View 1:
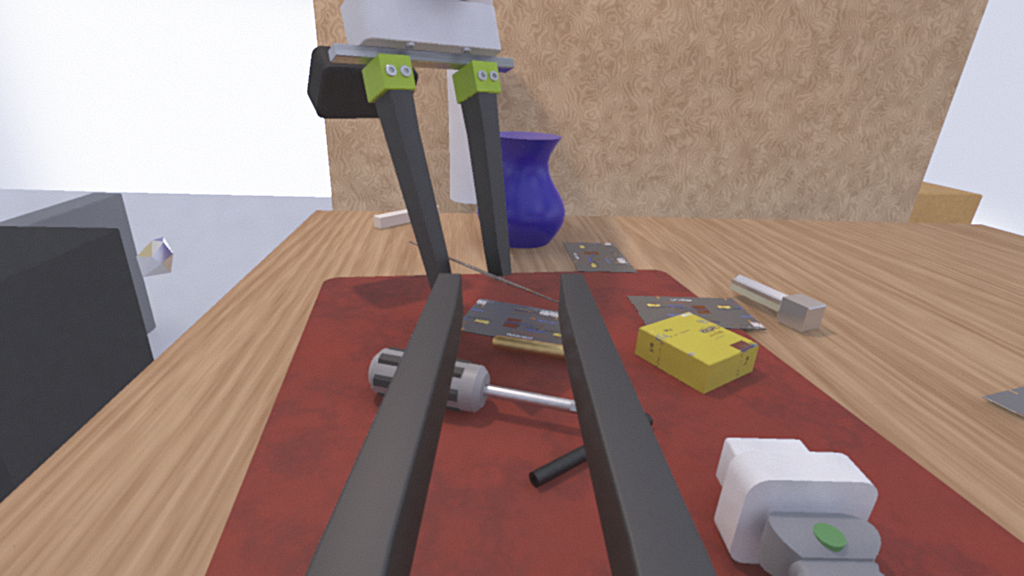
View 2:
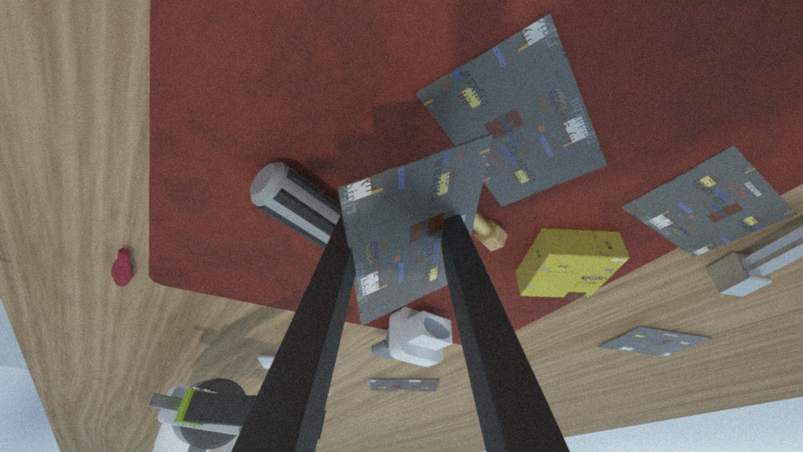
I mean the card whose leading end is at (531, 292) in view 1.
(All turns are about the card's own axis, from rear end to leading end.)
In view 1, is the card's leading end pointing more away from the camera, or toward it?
toward
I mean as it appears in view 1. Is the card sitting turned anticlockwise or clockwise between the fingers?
clockwise
